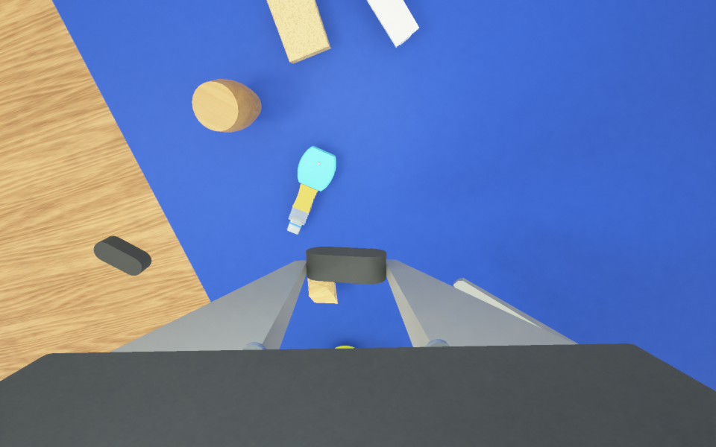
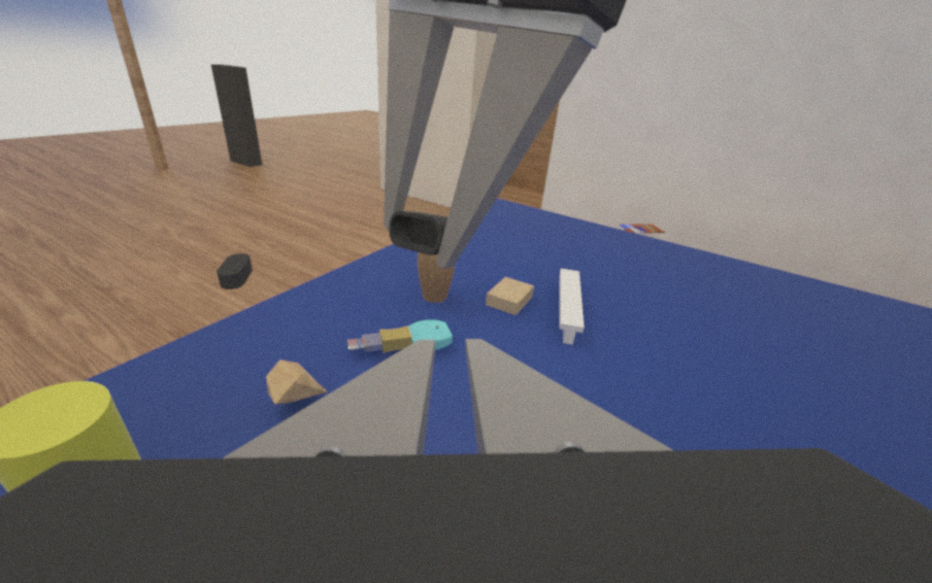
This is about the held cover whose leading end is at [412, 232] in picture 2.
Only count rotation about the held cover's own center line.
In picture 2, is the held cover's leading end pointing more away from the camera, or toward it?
toward
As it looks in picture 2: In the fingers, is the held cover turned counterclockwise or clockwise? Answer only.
counterclockwise
